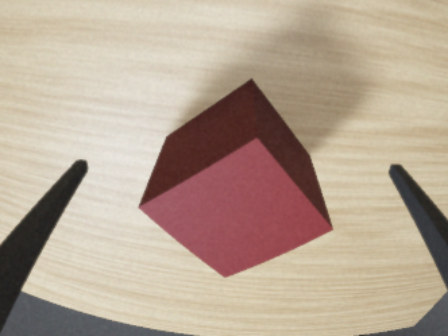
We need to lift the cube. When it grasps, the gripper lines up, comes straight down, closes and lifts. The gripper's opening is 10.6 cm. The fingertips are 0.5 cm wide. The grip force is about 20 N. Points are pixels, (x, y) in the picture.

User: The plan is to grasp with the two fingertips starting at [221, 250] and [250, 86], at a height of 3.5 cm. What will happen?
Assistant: It's held firmly, and lifts cleanly.
